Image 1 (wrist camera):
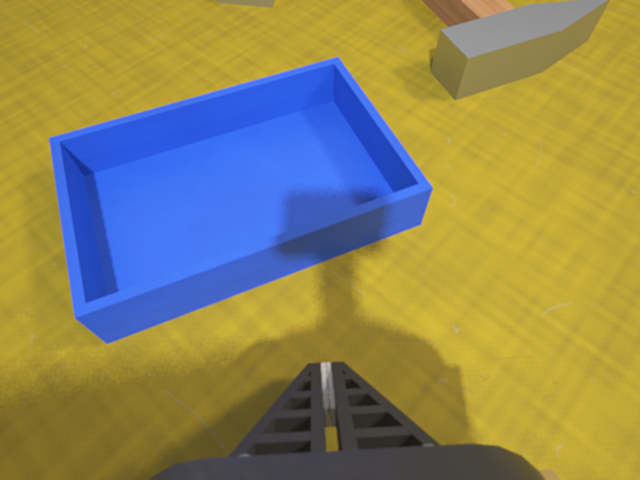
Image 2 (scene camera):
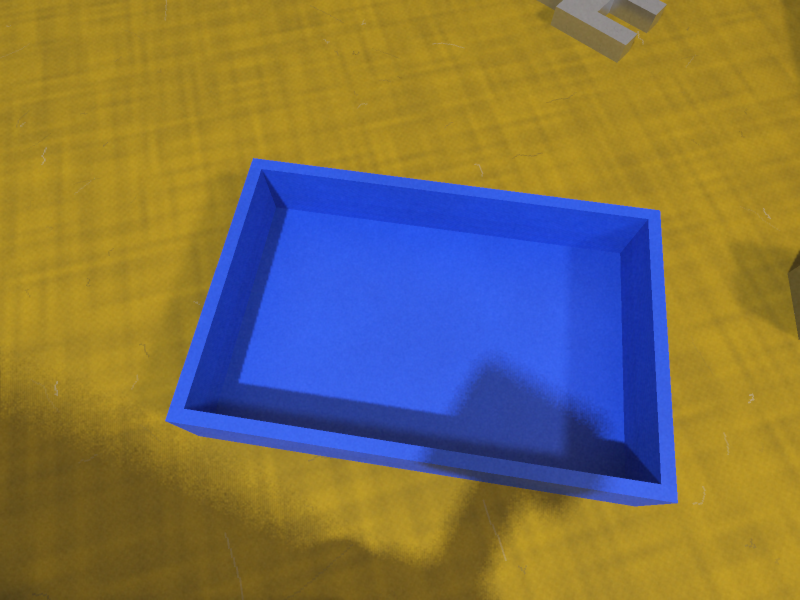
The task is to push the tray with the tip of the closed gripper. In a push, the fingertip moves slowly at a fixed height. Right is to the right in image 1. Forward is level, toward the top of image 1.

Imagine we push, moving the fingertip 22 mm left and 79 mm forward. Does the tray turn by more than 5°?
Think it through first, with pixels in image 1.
The push goes from (325, 370) to (274, 188).
In image 1, it goes mostly up.
The center of mass is at (239, 188). Projected to the push's height, it's at (237, 182).
The push's line passes right of the center of mass.
Pushing up, right of the center of mass, turns it counterclockwise.
Answer: Yes
